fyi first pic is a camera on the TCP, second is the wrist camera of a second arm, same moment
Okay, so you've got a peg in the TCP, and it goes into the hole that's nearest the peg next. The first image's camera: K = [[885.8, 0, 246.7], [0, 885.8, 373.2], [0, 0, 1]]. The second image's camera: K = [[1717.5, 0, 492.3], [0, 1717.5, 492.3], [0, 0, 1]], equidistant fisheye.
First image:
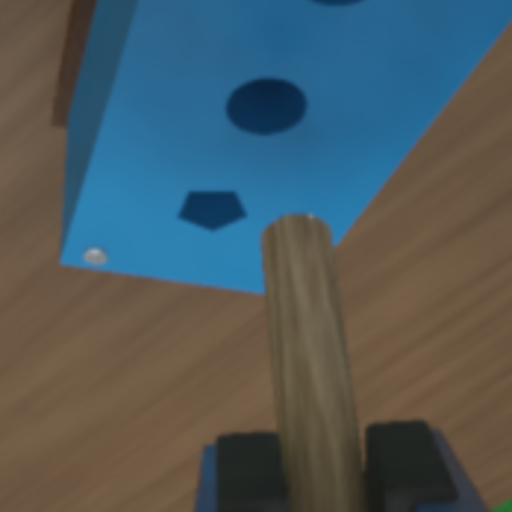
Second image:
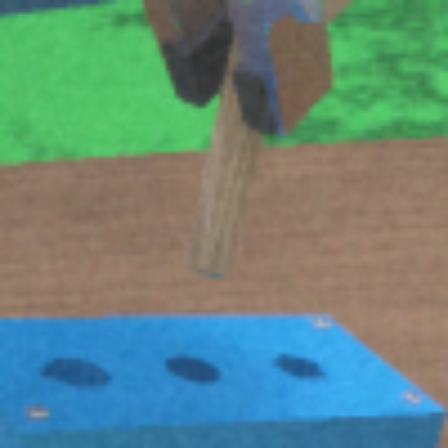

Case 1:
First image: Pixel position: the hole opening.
(266, 107)
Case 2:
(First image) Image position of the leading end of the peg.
(294, 228)
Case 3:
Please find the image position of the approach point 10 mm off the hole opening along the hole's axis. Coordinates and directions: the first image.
(270, 164)
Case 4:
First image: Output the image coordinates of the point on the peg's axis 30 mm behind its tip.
(318, 436)
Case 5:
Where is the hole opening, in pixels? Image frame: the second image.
(193, 369)
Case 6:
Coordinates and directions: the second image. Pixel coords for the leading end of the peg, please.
(209, 270)
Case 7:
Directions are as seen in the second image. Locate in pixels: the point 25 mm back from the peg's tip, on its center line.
(235, 146)
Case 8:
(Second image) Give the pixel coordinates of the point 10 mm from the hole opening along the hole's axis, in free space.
(204, 322)
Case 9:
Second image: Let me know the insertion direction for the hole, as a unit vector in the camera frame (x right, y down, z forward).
[-0.29, 0.87, 0.41]
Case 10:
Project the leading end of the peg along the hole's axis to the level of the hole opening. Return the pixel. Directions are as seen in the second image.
(186, 362)
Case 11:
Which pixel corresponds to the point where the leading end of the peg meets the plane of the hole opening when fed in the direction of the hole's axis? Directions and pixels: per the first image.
(285, 112)
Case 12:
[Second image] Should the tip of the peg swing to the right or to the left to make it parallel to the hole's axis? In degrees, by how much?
left, 2°
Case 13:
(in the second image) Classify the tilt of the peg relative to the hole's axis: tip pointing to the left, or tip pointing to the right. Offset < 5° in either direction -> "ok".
ok
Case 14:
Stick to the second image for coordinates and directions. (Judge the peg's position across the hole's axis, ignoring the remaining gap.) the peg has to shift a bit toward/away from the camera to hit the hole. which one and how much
toward, 2 mm
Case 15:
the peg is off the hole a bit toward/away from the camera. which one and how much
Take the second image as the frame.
away, 2 mm
